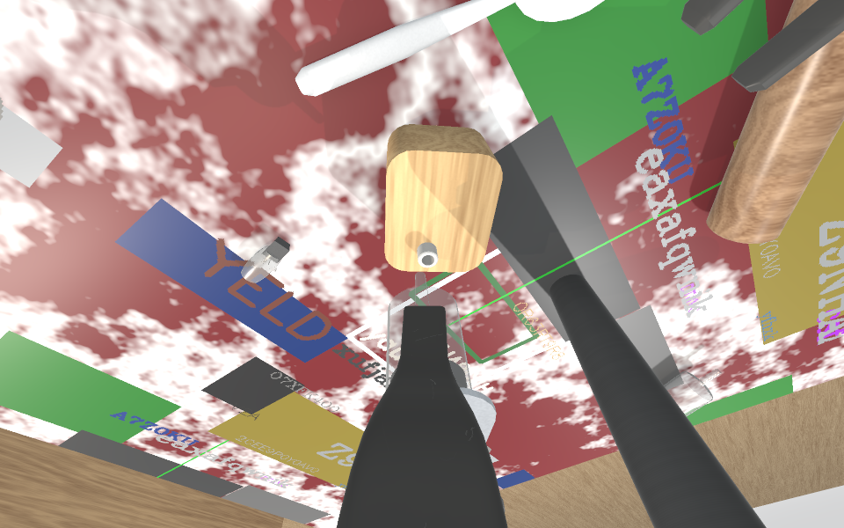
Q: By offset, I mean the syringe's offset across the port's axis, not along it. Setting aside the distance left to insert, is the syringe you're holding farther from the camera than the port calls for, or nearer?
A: Nearer
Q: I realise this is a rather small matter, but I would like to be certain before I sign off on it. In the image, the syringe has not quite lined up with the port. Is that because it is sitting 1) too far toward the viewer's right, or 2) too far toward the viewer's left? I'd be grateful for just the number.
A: 2
